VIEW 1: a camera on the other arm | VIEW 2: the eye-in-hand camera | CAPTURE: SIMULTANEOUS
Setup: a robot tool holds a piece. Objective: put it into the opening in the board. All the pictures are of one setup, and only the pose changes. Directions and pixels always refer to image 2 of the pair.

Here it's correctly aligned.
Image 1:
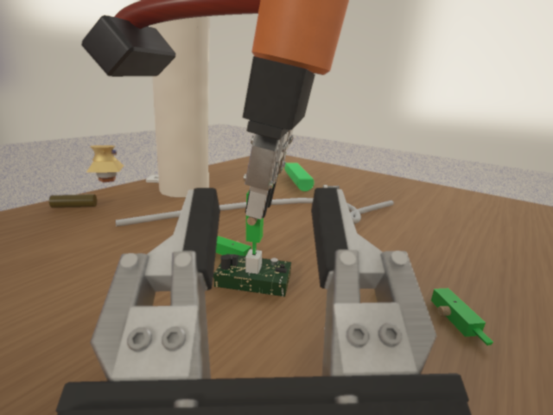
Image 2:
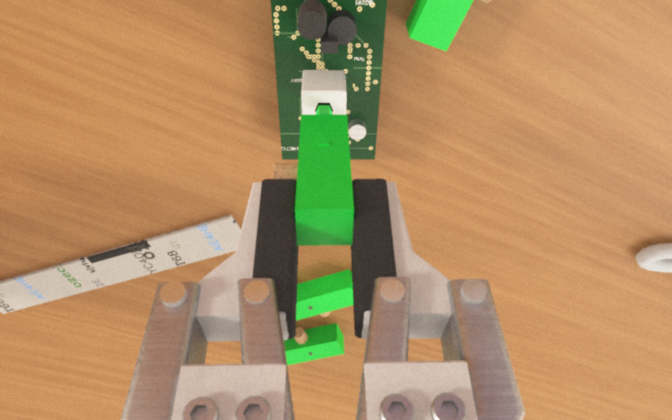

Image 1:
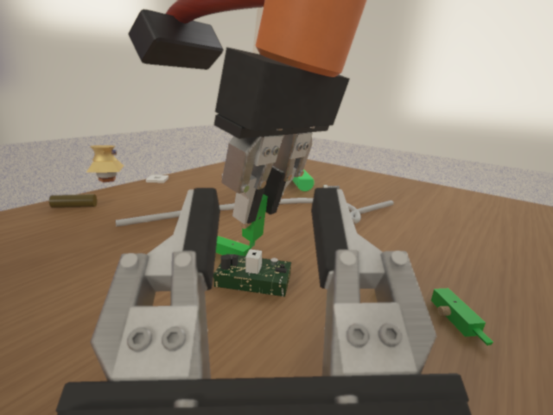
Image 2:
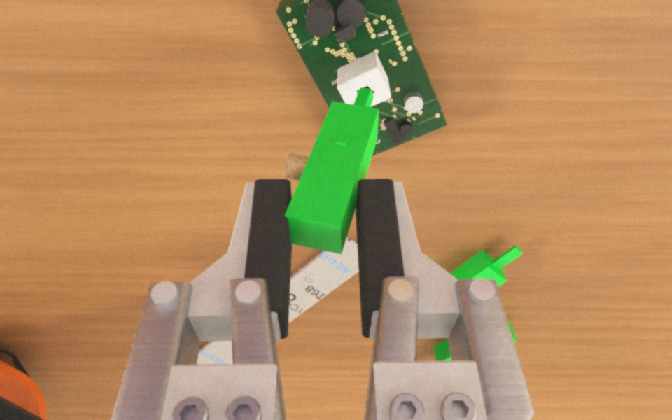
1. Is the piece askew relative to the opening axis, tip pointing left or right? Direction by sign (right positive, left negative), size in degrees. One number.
+16

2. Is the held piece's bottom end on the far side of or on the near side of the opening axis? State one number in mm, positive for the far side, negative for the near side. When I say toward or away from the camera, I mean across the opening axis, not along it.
-2.7

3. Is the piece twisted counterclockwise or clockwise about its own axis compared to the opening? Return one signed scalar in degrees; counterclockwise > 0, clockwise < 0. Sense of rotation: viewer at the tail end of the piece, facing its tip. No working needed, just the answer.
-27

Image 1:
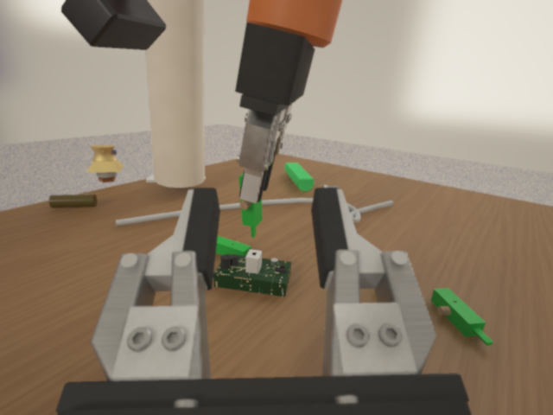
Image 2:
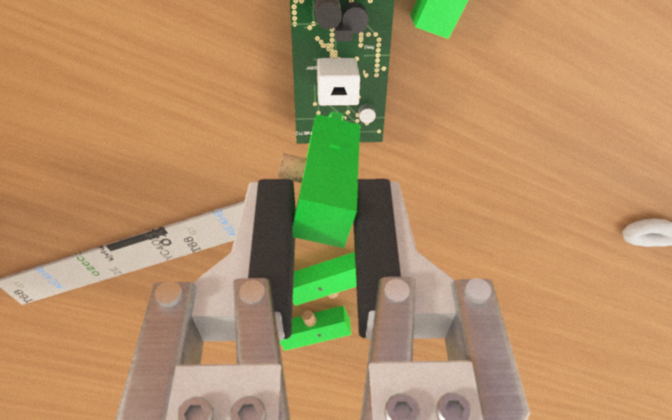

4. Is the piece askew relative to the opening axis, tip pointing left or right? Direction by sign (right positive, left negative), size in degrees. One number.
+6

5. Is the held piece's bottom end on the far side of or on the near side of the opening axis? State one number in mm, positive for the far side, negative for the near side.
-0.6

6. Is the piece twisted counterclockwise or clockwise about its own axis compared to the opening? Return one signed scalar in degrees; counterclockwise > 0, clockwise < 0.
-12

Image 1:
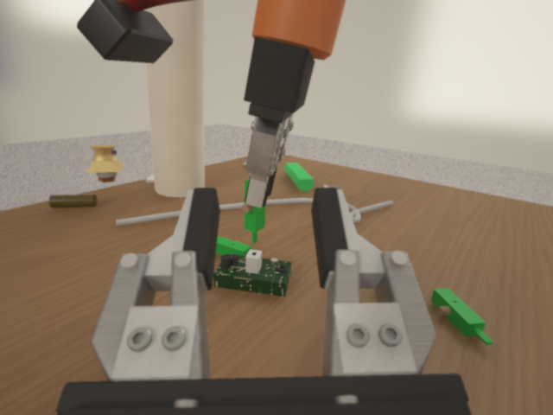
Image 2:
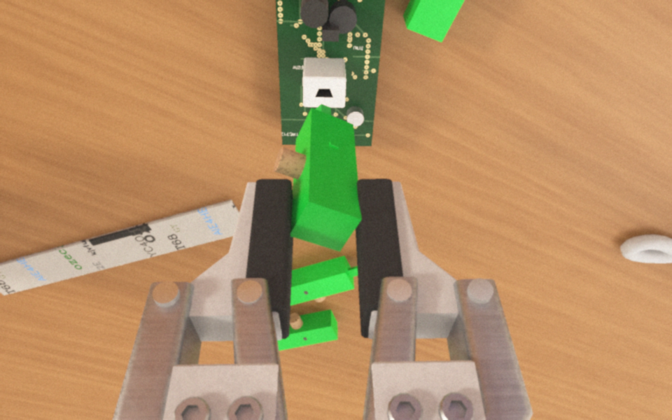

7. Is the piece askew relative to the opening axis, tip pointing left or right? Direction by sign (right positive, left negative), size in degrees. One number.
0

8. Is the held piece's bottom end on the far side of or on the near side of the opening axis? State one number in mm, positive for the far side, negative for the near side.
-0.2

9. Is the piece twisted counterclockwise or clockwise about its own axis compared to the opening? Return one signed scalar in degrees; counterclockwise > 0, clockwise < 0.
-23

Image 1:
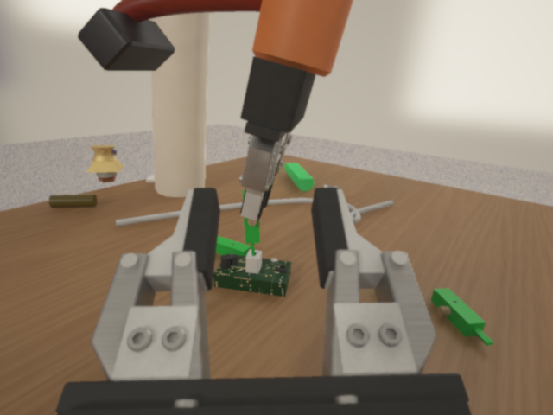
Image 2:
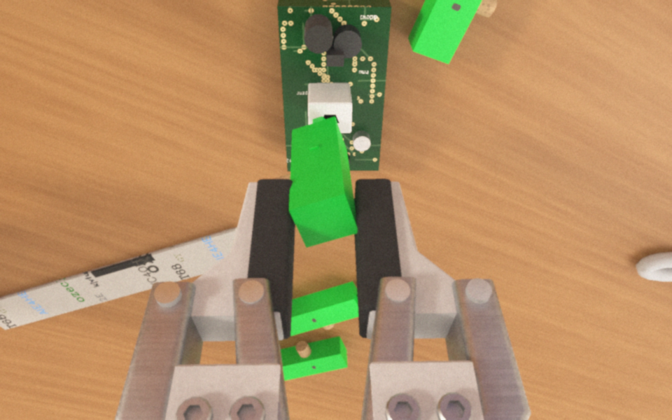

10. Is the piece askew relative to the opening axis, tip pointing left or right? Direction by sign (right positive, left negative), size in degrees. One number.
-1

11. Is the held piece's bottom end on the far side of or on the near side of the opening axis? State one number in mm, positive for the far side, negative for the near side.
0.0

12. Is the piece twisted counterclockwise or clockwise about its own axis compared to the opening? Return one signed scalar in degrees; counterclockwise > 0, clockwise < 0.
+18
